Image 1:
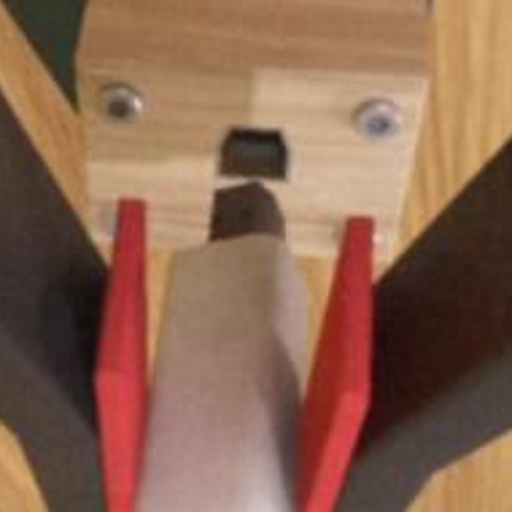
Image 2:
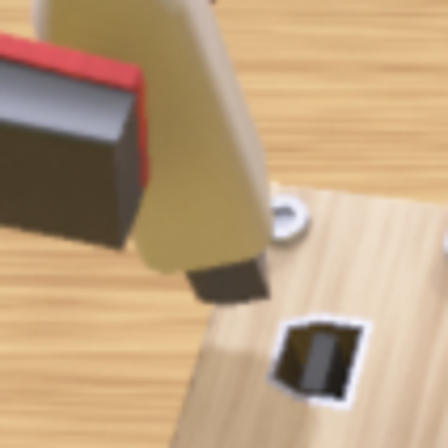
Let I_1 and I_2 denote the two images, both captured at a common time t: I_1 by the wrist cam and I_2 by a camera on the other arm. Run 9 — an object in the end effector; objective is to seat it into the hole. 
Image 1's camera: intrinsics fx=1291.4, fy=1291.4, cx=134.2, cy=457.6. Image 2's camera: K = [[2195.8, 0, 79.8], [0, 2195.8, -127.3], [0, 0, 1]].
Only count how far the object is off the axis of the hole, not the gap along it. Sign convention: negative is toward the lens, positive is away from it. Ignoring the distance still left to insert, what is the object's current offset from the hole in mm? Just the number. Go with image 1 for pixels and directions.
-5.6
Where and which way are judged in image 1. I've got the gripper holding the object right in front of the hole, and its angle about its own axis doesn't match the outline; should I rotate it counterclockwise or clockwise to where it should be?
Rotate it 21.2° clockwise.
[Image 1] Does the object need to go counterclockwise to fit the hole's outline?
No
